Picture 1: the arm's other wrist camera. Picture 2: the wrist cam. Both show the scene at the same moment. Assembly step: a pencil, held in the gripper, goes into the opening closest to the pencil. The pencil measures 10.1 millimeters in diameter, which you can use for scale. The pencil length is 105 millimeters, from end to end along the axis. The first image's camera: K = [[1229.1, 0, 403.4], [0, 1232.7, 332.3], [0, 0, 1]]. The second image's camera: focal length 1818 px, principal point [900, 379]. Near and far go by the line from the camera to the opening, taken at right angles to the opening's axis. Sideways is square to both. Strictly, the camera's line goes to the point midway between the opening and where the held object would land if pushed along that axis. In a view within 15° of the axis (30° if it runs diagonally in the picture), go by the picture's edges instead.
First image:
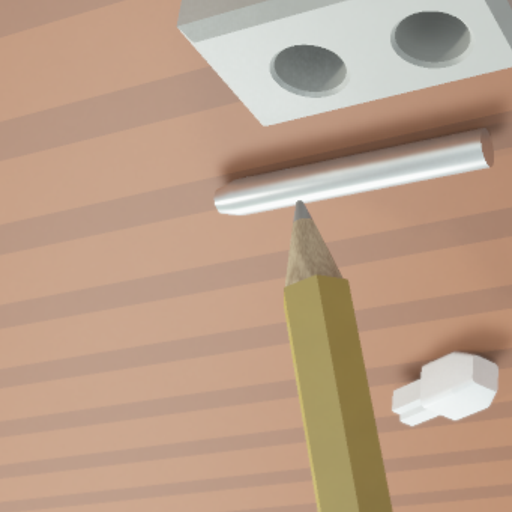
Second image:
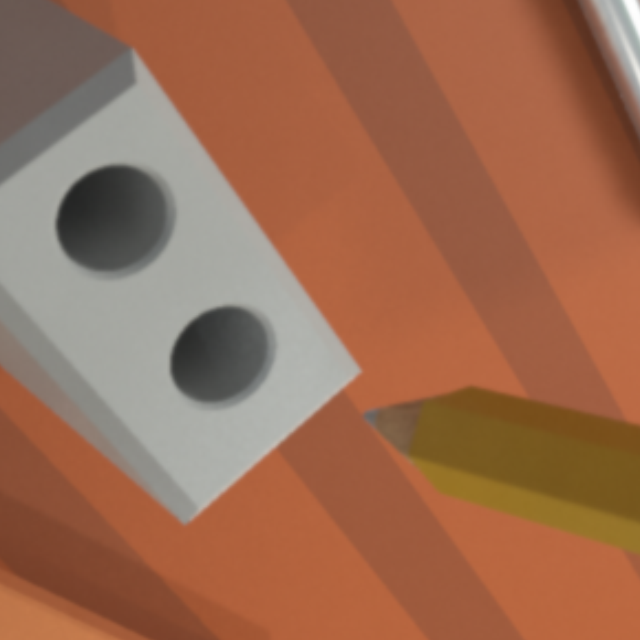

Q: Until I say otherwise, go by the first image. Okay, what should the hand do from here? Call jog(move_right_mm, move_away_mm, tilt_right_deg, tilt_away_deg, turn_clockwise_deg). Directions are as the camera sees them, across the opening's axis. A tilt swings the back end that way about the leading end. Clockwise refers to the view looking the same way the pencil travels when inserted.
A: jog(-0.7, -4.4, -15, -1, 0)
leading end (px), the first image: [299, 201]
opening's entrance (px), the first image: [309, 72]
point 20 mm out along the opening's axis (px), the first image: [295, 188]
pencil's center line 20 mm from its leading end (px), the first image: [322, 330]
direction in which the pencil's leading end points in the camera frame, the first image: [-0.19, -0.89, 0.41]
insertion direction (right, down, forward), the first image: [0.06, -0.89, 0.46]
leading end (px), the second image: [367, 415]
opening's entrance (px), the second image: [222, 356]
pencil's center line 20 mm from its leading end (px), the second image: [492, 449]
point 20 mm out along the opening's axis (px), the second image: [330, 436]
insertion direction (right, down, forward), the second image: [-0.72, -0.38, 0.58]
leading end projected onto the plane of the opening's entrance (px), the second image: [263, 341]
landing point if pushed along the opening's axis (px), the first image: [312, 91]
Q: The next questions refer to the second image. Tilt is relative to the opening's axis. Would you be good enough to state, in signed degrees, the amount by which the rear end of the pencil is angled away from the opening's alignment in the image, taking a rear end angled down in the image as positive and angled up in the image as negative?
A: -11°
